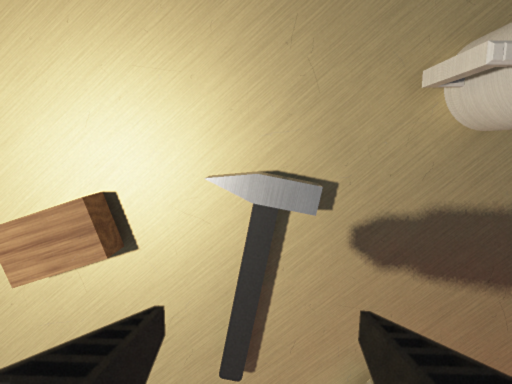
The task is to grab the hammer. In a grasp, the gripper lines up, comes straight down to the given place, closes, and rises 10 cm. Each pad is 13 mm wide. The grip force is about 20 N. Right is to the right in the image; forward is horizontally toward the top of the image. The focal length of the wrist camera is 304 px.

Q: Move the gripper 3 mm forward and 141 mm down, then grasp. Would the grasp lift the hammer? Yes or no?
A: Yes
